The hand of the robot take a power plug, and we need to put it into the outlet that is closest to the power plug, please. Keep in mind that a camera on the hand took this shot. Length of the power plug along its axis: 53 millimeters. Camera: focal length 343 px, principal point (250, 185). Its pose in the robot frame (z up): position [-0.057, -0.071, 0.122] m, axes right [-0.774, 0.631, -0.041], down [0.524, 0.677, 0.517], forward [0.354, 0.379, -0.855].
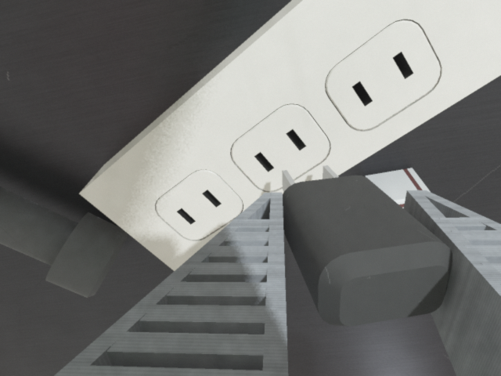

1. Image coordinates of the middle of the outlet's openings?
(279, 151)

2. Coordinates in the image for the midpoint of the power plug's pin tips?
(304, 177)

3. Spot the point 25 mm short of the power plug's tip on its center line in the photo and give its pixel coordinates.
(333, 216)

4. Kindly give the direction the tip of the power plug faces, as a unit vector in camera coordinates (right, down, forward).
[-0.14, -0.40, 0.91]

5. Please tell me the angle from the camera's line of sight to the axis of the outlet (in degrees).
26°

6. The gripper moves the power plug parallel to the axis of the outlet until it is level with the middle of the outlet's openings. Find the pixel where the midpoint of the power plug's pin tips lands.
(302, 164)

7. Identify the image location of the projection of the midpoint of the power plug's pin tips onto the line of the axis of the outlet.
(280, 162)

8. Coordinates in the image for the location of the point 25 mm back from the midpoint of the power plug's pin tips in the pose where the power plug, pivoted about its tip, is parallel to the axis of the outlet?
(314, 227)

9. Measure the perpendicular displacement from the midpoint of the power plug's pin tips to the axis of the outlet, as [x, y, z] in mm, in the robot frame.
[2.8, -8.4, 0.0]

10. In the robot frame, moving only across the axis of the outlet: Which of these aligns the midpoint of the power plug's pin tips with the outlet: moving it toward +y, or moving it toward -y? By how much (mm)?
-y, 8 mm

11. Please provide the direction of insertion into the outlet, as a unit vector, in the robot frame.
[0.00, 0.00, -1.00]

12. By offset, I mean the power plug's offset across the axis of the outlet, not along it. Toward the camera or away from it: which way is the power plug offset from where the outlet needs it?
Away

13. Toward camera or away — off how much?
6 mm away from the camera.

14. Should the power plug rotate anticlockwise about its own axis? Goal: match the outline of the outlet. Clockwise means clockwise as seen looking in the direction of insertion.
yes

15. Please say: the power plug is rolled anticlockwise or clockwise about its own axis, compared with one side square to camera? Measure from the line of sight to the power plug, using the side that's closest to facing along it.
clockwise

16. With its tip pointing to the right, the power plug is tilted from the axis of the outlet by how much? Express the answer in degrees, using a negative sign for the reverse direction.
-11

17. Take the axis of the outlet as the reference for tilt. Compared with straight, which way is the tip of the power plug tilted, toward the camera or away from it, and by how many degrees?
Away from the camera, 5°

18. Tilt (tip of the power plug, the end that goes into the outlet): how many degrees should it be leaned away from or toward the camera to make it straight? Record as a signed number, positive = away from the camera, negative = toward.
-5°

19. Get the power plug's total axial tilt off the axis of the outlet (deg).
13°
